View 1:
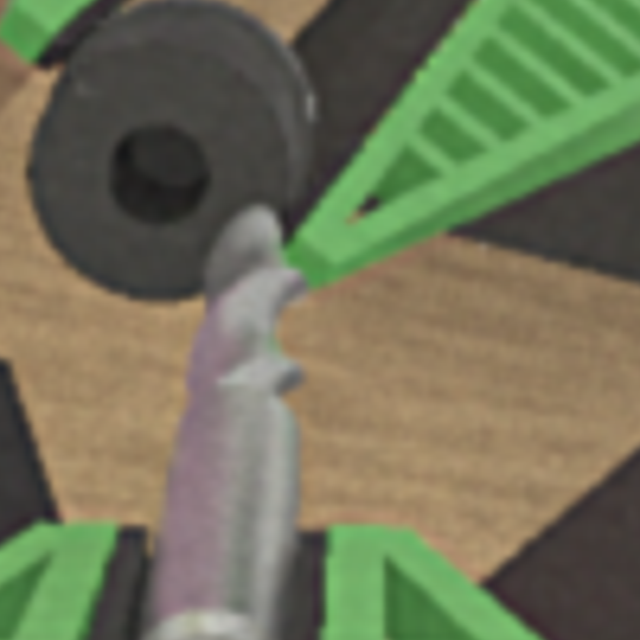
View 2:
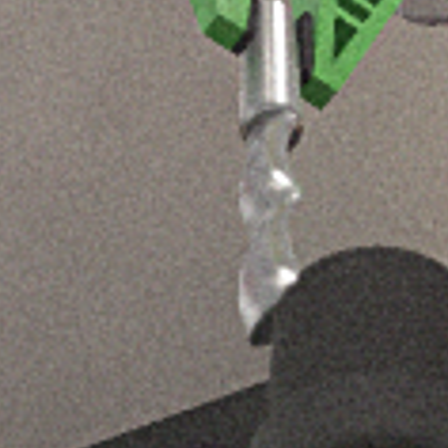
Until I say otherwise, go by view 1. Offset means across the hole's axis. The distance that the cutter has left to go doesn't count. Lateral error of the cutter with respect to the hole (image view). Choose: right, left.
Right
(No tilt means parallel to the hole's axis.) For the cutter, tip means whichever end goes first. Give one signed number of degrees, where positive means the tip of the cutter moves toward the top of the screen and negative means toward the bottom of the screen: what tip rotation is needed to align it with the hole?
-5
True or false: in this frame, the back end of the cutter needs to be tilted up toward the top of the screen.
True
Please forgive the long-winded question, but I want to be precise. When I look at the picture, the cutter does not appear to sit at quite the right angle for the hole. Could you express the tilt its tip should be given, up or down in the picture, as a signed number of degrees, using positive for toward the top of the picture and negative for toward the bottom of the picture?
-5°
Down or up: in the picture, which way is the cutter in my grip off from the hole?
down
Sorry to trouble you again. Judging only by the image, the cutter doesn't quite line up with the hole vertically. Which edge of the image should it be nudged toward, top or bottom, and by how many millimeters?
Top, 6.5 mm
